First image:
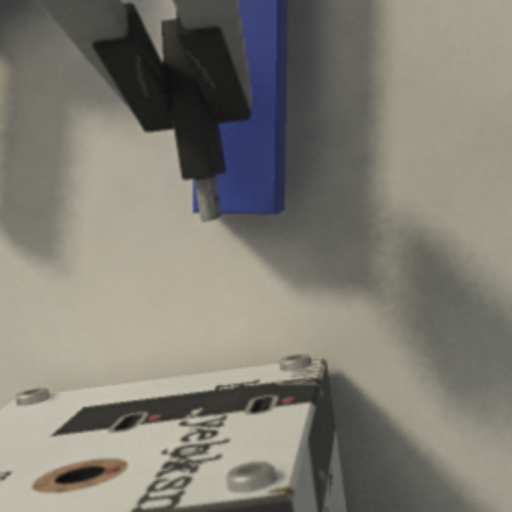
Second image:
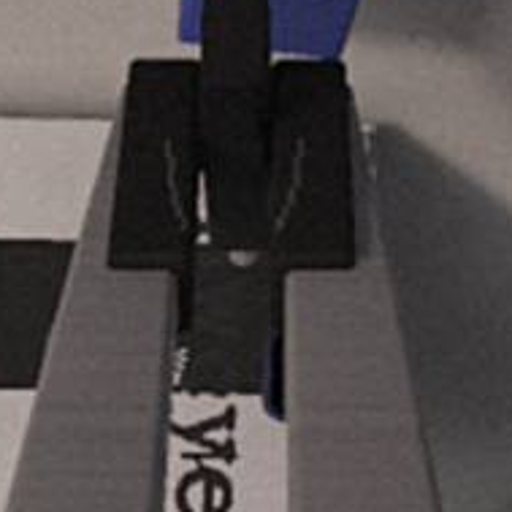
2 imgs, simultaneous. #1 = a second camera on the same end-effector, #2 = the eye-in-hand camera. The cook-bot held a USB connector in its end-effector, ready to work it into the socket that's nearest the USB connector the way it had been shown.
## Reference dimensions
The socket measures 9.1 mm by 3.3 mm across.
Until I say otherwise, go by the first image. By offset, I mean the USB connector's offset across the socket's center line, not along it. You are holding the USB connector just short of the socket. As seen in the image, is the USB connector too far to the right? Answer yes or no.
No
